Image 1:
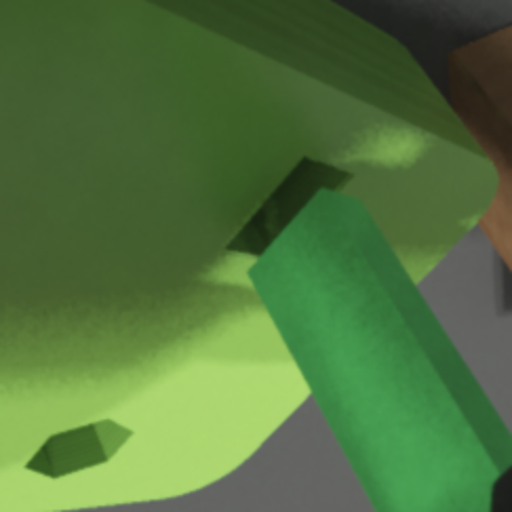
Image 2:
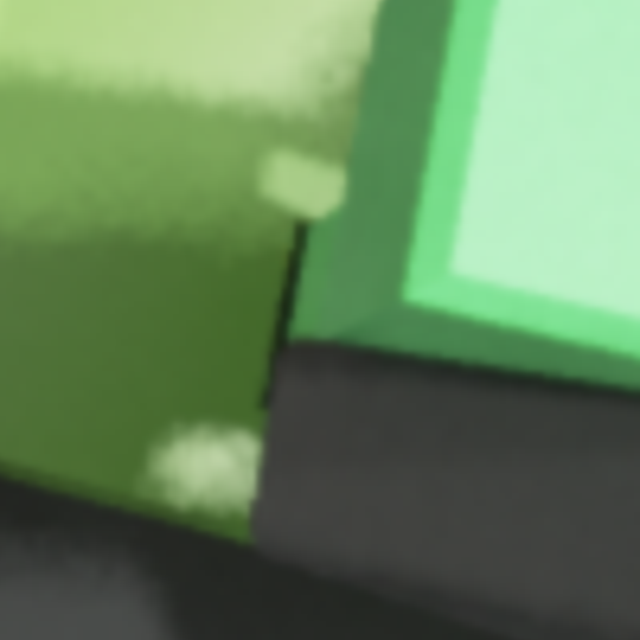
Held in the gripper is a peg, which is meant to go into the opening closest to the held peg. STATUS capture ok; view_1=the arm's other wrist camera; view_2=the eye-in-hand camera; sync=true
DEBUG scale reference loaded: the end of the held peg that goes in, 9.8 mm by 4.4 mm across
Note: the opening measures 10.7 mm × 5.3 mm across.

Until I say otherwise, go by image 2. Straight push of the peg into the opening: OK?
Yes. It's lined up and straight, so guide it straight in.
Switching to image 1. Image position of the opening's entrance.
(288, 213)
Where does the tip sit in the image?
(303, 235)
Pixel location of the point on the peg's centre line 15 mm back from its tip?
(390, 381)
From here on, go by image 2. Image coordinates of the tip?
(337, 322)
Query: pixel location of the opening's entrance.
(328, 324)
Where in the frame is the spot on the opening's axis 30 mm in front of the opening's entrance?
(443, 264)
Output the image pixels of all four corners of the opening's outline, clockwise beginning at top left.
(296, 219), (396, 243), (362, 432), (260, 406)
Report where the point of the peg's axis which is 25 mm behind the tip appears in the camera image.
(432, 272)
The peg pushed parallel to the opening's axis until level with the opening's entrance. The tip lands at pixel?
(328, 327)
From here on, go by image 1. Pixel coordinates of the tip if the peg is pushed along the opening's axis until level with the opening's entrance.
(289, 211)
